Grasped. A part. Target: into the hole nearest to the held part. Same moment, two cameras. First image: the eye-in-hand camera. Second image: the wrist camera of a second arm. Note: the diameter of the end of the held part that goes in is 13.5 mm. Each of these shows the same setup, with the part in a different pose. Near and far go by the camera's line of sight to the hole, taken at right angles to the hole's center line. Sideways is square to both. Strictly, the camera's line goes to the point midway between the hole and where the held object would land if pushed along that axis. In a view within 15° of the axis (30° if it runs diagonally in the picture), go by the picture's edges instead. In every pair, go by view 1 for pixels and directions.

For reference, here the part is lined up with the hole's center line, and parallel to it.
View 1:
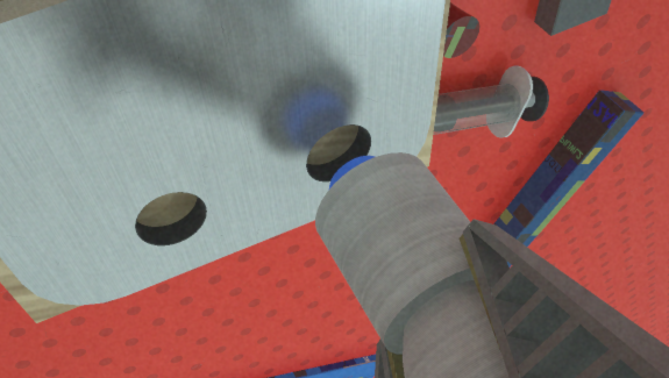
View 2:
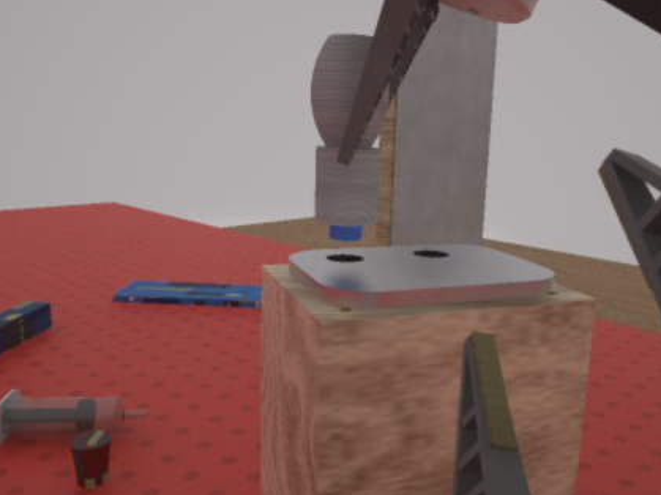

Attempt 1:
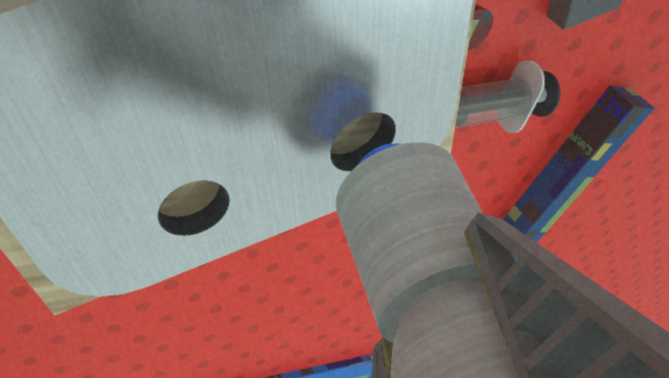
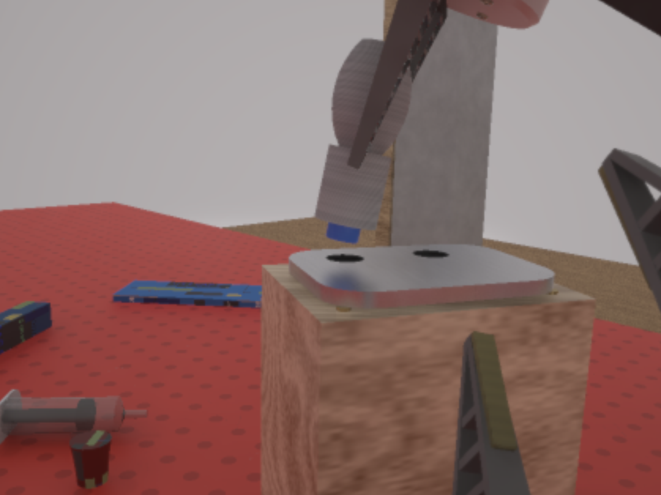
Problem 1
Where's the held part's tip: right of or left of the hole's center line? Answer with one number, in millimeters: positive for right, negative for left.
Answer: 1
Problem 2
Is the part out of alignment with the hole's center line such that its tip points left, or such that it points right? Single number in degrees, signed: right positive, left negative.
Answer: 9
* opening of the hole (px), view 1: (363, 143)
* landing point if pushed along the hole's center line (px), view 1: (368, 143)
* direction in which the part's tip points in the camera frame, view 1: [-0.19, -0.79, 0.58]
